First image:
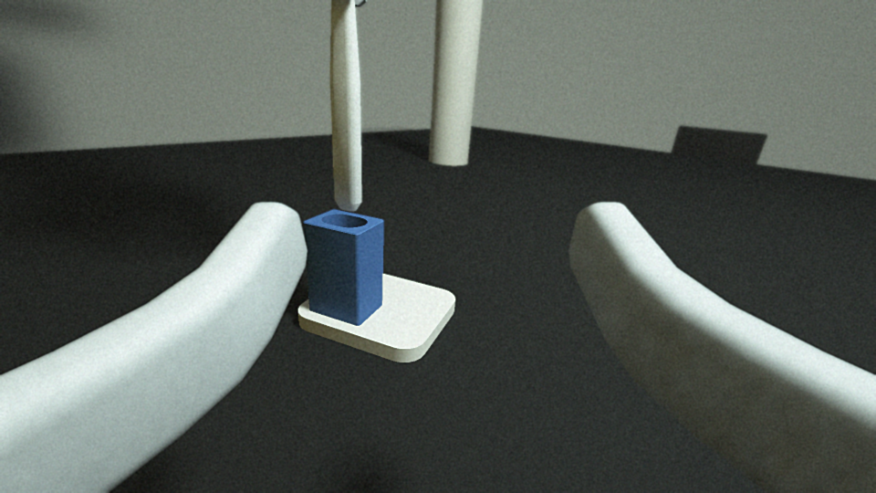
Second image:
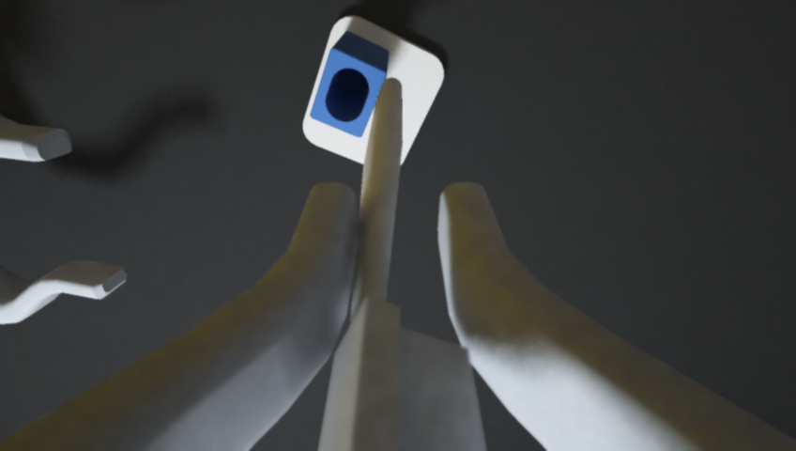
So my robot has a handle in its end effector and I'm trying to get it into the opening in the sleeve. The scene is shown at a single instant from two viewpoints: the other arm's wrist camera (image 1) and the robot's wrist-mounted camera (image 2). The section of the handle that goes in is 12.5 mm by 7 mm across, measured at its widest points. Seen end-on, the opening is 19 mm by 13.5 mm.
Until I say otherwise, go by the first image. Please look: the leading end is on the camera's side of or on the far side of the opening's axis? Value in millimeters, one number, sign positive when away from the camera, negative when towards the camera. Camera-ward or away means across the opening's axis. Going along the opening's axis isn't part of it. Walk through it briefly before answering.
The first image: leading end at (348, 209), opening at (344, 220)
The second image: leading end at (389, 92), opening at (347, 96)
Let g be the gap along the axis, d the offset away from the first image's camera, and s the offset to the right in the first image
s ≈ 1.6 mm
In the first image it looks 5.0 mm out along the axis: 0.94 g + 0.33 d = 5.0
In the second image it looks 12.7 mm across the axis (right is positive): 0.8 d + 0.6 s = 12.7
Solving: g = 0.2 mm, d = 14.7 mm
So: 14.7

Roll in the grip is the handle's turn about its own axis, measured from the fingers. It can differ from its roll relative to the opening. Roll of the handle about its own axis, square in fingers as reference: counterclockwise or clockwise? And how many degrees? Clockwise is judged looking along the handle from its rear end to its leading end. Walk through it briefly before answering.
Across its leading end, its midline runs from (341, 207) to (355, 210)
Square in the fingers, that would run from (339, 208) to (356, 209)
So it's rolled about 24° clockwise
So: Clockwise, 24°

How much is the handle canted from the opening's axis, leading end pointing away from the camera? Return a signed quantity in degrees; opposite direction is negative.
0

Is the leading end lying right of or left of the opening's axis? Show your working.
Leading end at (348, 209), opening at (344, 220)
Gap along the axis ≈ 0.2 mm
Pushed straight in, it lands at (348, 209)
Its miss has a component of 4.0 px right
Scale that way ≈ 2.43 px/mm
Offset = 4.0 / 2.43 = 1.6 mm
So: Right

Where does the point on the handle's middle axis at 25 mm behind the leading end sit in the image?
(346, 151)

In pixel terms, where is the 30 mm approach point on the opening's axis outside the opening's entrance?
(342, 144)

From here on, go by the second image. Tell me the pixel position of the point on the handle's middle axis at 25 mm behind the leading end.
(386, 115)

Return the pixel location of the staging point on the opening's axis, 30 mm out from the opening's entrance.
(335, 125)

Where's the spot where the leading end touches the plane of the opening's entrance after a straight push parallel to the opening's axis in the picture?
(389, 92)

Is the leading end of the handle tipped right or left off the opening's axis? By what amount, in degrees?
0°
